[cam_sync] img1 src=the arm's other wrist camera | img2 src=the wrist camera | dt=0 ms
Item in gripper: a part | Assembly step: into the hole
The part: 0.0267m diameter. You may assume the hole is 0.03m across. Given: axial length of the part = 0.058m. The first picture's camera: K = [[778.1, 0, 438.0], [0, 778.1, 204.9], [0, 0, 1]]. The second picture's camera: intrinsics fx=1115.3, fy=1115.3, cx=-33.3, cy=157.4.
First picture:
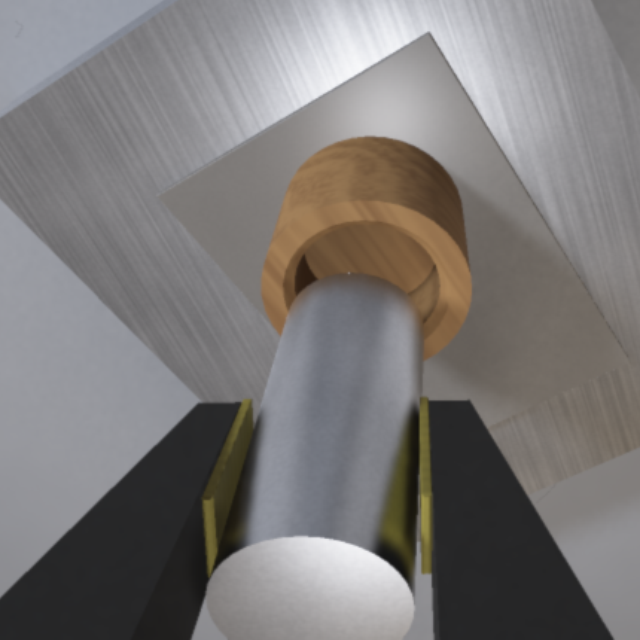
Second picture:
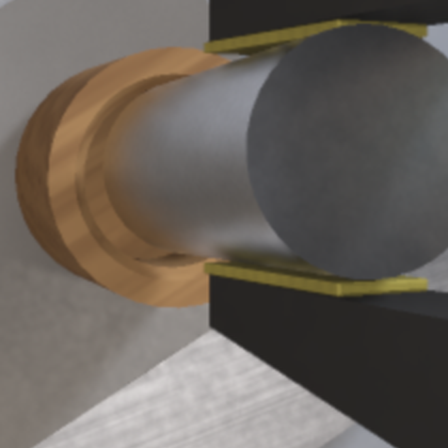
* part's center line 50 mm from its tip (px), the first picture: (318, 555)
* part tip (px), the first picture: (355, 330)
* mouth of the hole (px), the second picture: (176, 177)
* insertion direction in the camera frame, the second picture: [-0.13, 0.00, 0.99]
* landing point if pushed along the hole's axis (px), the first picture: (358, 299)
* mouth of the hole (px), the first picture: (367, 292)
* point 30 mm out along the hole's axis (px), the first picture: (358, 394)
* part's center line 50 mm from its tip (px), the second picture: (335, 154)
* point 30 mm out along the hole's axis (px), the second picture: (245, 181)
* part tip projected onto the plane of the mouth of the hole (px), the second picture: (166, 166)
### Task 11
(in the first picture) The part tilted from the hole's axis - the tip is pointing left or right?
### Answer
right
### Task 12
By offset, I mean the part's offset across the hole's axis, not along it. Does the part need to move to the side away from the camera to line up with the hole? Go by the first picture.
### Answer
No
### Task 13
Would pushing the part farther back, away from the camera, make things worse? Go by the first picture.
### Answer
Yes
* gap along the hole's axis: 10.2 mm
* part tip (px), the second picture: (186, 167)
